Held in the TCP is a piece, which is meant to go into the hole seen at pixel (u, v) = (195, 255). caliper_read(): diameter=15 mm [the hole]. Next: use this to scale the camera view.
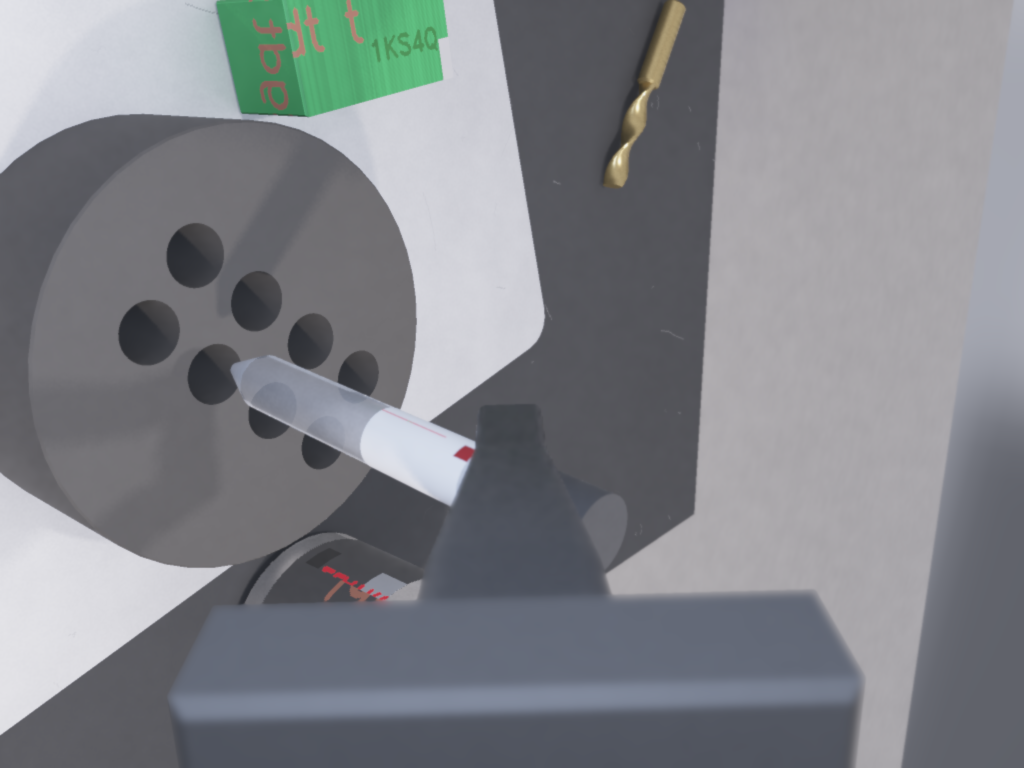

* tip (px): (236, 369)
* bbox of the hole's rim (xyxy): [166, 223, 224, 288]
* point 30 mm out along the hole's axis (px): (276, 272)
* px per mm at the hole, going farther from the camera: 3.9
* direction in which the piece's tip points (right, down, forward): [-0.74, -0.27, 0.62]
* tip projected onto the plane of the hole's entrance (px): (195, 355)
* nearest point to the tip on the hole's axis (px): (237, 264)

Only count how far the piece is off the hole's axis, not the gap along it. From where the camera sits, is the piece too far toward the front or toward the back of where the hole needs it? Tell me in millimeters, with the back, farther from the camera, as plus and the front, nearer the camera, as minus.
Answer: +6.9 mm

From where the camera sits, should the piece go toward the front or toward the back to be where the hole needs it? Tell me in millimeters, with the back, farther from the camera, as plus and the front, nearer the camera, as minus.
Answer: -6.9 mm

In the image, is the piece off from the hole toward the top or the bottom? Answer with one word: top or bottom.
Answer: bottom

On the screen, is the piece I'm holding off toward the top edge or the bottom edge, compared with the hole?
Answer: bottom

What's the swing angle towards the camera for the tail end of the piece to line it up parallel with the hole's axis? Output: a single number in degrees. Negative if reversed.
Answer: -1

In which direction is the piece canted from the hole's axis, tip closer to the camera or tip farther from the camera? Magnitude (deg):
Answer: 1 deg farther

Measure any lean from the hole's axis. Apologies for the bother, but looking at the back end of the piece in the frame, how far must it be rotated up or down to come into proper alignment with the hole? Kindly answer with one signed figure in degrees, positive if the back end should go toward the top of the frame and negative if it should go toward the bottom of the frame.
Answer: +4°
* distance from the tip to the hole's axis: 23.5 mm
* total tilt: 4 deg
